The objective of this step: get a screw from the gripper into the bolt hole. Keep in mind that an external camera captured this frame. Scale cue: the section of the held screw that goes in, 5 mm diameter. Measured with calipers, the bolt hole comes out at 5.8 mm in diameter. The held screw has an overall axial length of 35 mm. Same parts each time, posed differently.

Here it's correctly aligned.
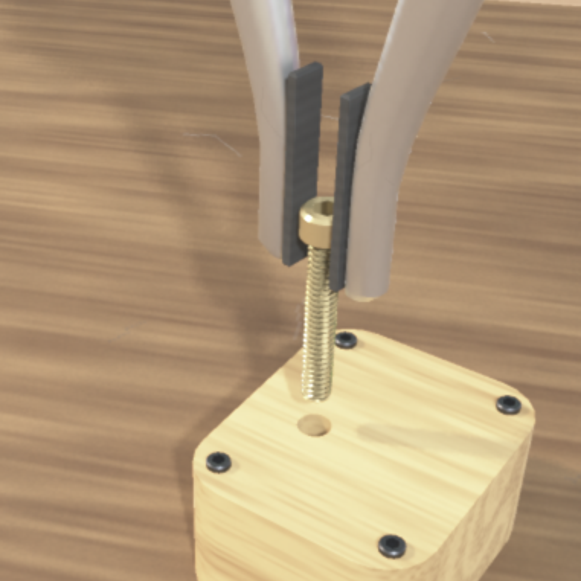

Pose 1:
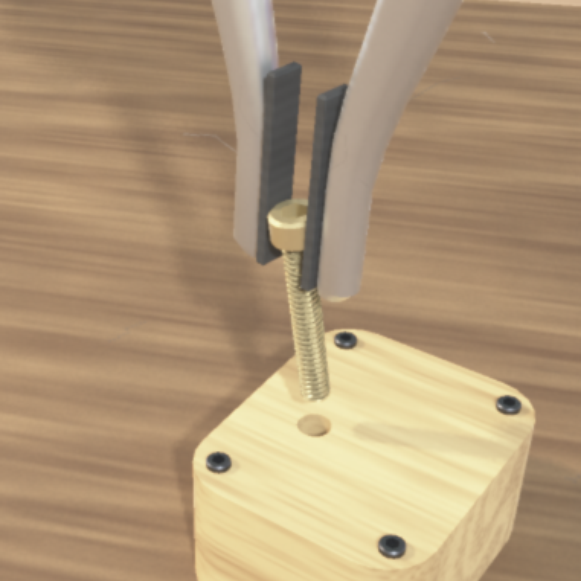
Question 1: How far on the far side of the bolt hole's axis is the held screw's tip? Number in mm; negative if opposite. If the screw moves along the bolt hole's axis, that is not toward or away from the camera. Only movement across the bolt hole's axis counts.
0.2
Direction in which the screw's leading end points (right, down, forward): [0.17, 0.77, 0.62]

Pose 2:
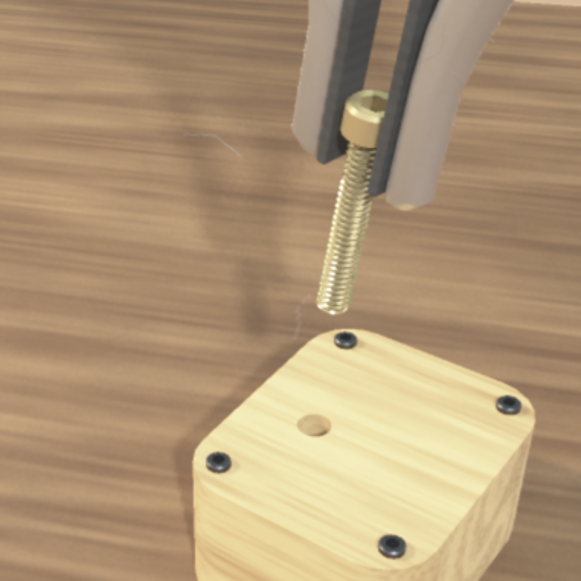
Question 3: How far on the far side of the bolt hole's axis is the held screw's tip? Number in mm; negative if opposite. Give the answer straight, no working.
-1.3
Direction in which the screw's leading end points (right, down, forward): [-0.06, 0.72, 0.69]

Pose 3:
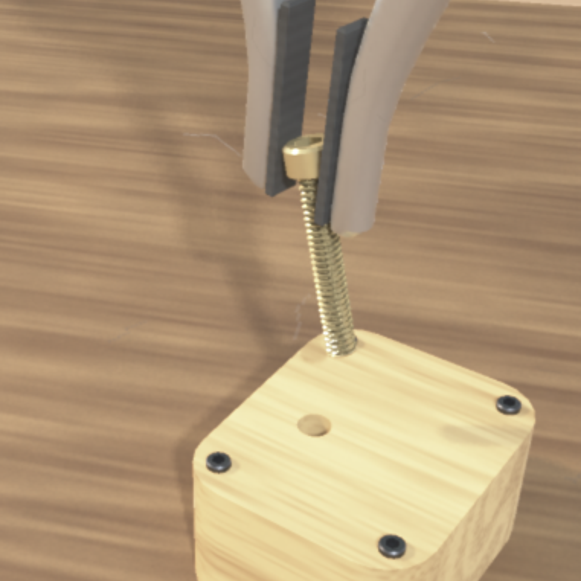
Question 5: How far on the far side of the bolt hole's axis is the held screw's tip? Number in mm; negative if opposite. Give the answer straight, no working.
1.9
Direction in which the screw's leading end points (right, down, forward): [0.21, 0.87, 0.45]

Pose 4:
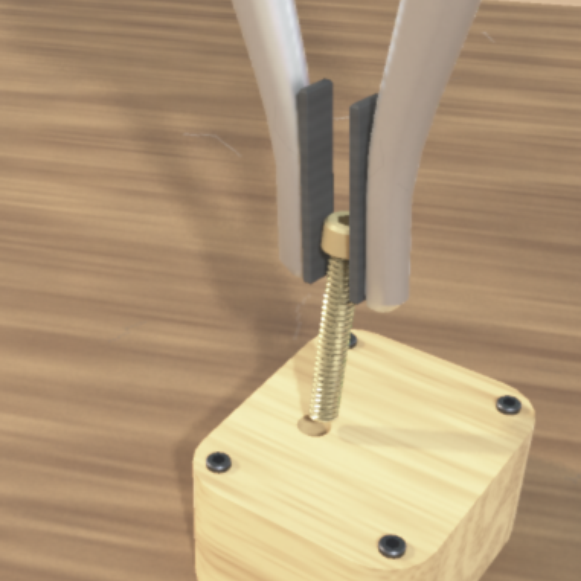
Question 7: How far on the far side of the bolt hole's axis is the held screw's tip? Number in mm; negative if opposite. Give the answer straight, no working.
-1.2
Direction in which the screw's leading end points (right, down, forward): [-0.04, 0.84, 0.54]

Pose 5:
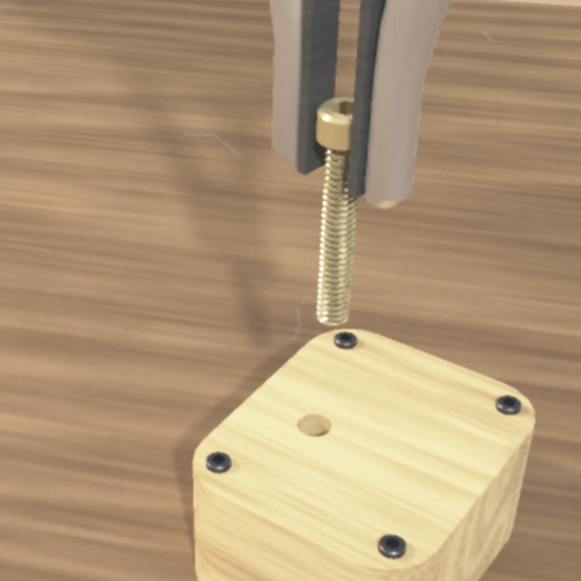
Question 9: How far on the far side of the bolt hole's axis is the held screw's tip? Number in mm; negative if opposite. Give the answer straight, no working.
-0.6
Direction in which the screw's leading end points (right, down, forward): [0.04, 0.78, 0.62]

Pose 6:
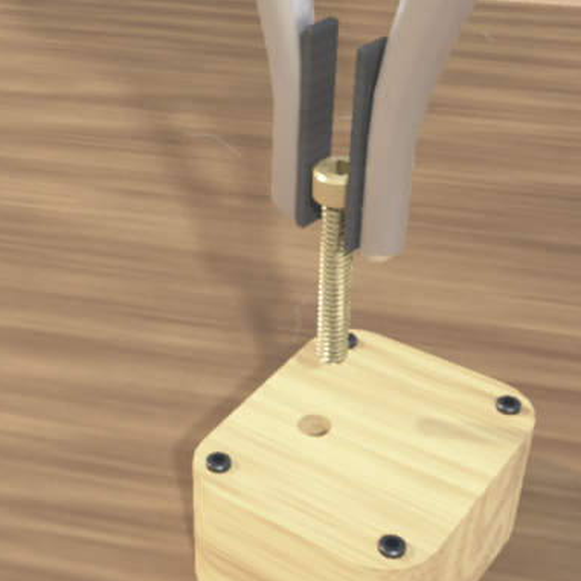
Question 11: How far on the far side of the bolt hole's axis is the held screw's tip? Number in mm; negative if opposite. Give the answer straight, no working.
3.0
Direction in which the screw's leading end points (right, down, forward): [0.06, 0.77, 0.64]
